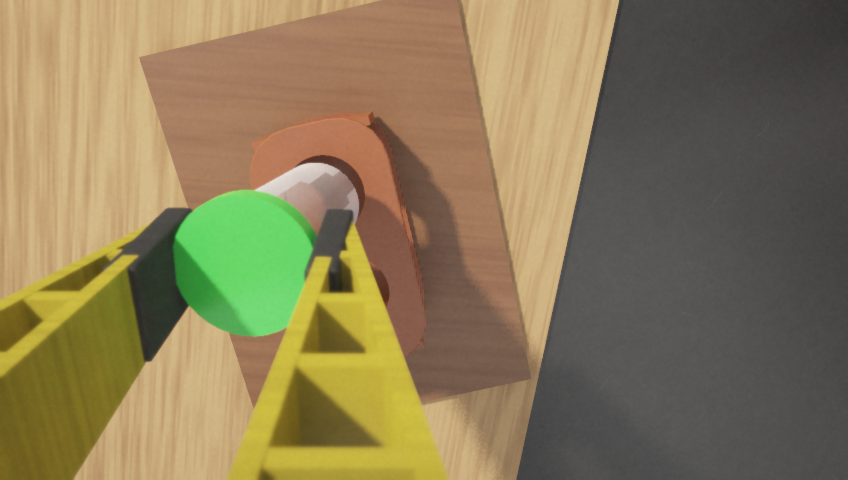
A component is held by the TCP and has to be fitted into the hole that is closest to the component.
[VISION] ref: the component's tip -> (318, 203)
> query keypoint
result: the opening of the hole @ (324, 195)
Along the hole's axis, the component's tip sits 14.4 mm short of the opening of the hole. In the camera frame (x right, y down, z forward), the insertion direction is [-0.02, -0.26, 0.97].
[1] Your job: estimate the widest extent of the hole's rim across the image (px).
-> 81
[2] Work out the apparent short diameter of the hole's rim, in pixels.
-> 78
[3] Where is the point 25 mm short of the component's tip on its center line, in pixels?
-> (295, 223)
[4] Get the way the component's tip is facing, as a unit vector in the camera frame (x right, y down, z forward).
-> [0.08, -0.26, 0.96]
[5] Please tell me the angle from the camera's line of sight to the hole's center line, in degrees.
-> 13
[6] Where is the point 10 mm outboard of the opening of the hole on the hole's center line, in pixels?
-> (320, 201)
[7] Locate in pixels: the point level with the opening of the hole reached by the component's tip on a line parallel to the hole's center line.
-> (324, 195)
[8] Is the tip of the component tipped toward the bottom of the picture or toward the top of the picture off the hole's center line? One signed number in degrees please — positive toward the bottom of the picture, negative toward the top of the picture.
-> 0
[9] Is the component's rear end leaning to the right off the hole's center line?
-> No
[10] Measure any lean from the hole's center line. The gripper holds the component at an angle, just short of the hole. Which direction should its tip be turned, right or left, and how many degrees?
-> Left, 6 degrees
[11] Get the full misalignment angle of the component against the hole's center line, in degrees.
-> 6
